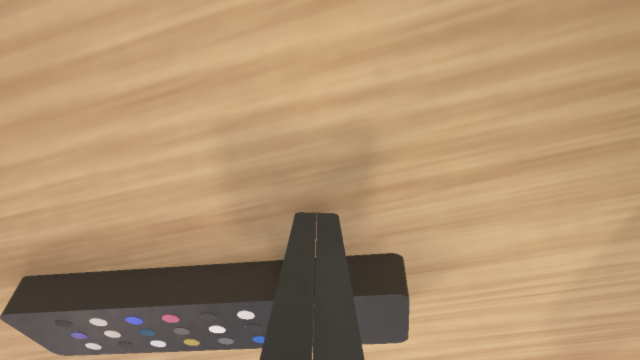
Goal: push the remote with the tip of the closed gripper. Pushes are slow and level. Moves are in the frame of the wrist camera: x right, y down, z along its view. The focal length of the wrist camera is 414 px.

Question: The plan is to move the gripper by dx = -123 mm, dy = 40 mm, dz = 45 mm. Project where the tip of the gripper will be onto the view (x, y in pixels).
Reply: [41, 301]

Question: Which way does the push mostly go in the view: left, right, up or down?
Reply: left

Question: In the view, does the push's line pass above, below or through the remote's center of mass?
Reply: Above it

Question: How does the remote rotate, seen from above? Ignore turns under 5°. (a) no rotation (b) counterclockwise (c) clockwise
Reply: b

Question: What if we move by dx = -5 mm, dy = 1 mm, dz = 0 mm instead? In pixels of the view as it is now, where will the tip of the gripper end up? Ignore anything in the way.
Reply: [300, 226]

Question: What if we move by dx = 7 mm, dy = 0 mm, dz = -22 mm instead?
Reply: [338, 229]
